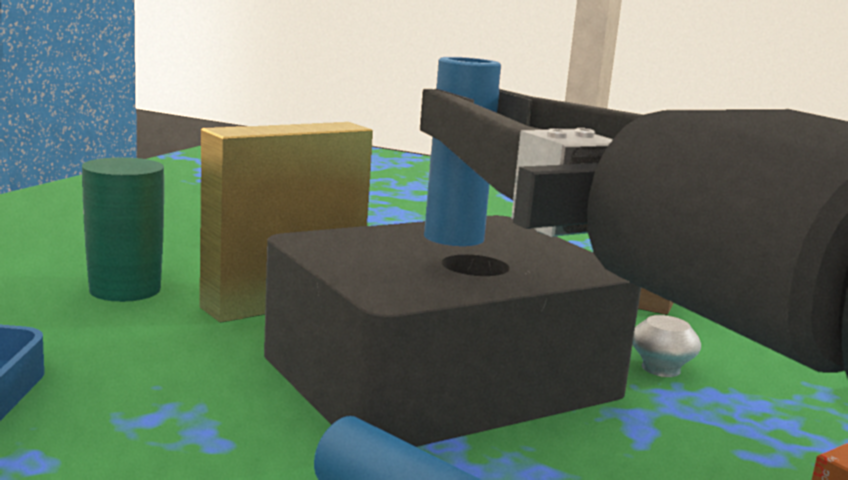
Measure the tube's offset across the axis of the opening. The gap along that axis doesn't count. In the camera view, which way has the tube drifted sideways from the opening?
To the left
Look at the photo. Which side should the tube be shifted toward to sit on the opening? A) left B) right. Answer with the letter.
B
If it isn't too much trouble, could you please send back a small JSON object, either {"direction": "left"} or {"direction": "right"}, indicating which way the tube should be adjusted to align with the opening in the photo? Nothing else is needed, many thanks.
{"direction": "right"}
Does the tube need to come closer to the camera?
No.
